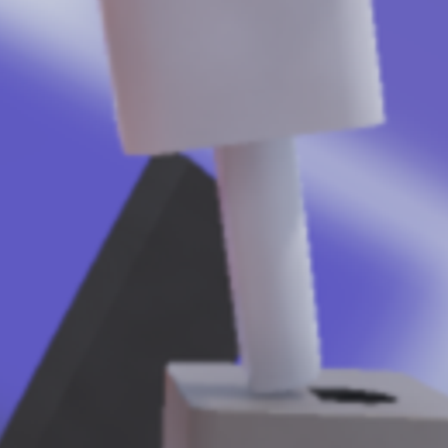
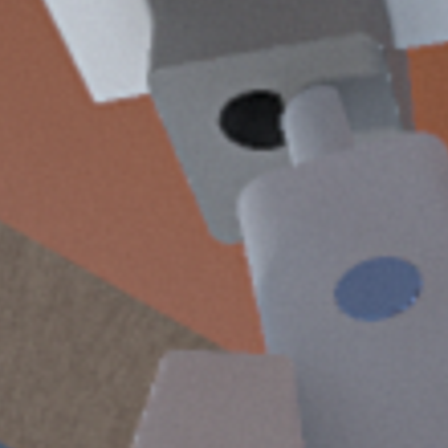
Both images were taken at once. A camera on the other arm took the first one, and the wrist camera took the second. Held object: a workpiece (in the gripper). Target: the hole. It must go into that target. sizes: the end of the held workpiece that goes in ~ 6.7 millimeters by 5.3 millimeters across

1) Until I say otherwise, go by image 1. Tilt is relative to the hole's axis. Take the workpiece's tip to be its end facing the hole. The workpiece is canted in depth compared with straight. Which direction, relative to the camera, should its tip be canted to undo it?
Toward the camera
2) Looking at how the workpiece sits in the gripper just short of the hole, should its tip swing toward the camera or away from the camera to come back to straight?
Its tip should swing 12° toward the camera.
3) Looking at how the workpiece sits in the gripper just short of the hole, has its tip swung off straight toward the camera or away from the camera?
Its tip has swung 12° away from the camera.
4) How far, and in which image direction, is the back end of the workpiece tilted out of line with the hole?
9° to the left
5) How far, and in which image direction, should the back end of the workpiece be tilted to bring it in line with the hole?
9° to the right
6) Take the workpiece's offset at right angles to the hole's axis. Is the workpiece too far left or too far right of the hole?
left
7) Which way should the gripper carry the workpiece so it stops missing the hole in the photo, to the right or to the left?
It should carry it to the right.
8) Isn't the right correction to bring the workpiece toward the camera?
No
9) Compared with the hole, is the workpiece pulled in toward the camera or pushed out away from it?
Pulled in
